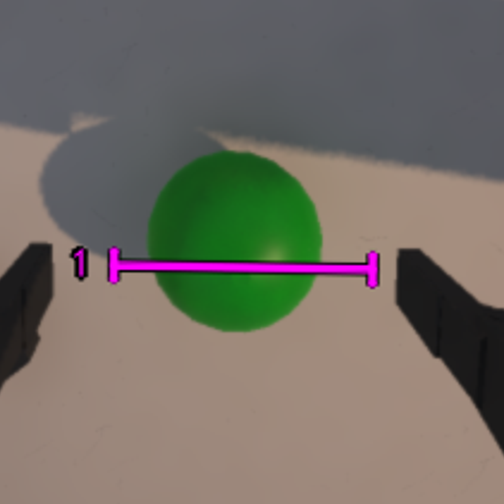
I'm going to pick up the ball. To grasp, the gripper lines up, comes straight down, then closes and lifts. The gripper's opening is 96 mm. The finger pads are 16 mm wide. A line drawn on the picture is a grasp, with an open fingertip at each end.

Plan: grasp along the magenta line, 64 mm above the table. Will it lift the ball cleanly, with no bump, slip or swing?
No.
